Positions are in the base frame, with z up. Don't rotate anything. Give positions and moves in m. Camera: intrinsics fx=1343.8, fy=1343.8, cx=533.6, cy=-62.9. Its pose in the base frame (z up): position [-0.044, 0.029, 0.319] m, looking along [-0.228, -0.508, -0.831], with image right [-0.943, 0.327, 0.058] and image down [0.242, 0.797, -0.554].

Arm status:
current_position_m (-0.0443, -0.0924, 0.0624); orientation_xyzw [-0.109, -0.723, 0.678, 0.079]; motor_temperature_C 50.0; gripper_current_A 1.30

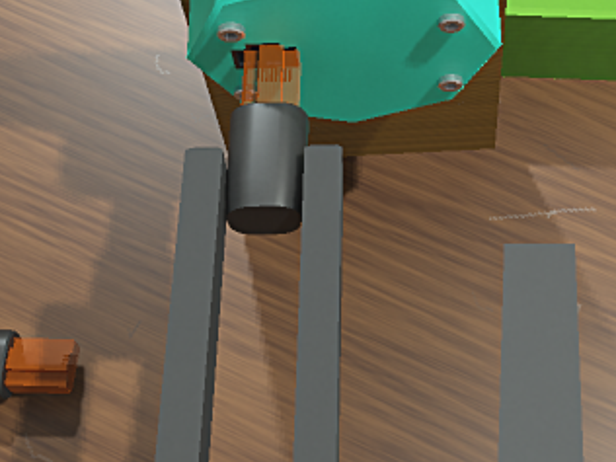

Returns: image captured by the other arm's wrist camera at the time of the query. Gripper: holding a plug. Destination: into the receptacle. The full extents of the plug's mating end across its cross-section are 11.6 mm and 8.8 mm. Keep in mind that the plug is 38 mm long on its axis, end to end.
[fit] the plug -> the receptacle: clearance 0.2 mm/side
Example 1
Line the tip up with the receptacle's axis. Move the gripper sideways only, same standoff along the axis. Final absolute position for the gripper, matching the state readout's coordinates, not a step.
(-0.0426, -0.0928, 0.0615)
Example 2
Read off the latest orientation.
[-0.109, -0.723, 0.678, 0.079]
